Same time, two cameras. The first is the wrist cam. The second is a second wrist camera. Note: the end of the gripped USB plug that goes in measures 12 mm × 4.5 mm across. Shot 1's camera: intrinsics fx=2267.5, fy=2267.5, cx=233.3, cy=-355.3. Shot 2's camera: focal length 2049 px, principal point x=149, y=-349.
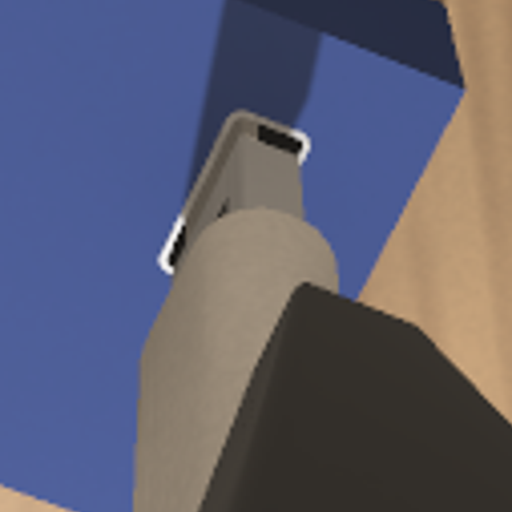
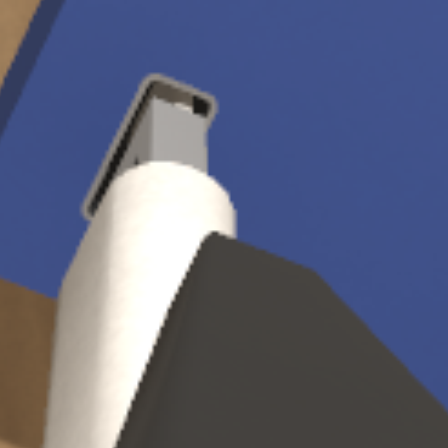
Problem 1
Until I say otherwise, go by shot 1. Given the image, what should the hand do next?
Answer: It's lined up and straight, so slide it straight in.
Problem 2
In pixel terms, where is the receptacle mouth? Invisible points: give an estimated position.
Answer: x=234, y=203
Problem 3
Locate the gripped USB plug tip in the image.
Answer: x=235, y=215
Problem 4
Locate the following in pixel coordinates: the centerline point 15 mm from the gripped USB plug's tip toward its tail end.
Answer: x=238, y=342
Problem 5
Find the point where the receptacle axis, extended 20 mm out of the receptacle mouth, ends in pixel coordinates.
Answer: x=239, y=373
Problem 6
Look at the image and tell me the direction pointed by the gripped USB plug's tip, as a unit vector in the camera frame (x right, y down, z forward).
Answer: [-0.01, -0.29, 0.96]
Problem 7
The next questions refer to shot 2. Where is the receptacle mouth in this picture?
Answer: x=148, y=158
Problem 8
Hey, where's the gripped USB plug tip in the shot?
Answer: x=148, y=171
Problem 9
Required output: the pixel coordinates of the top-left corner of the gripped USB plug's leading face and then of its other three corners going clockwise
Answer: x=152, y=94, x=207, y=117, x=143, y=246, x=89, y=224
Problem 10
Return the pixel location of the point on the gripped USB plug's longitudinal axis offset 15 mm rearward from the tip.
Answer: x=145, y=283
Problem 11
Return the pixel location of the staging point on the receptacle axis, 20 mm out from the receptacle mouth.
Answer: x=144, y=309
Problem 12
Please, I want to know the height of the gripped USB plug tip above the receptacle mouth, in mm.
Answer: 2 mm
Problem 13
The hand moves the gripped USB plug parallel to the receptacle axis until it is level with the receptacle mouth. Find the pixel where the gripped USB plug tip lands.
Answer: x=148, y=159
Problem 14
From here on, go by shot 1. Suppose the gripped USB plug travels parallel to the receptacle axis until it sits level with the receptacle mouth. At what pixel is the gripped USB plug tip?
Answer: x=234, y=202
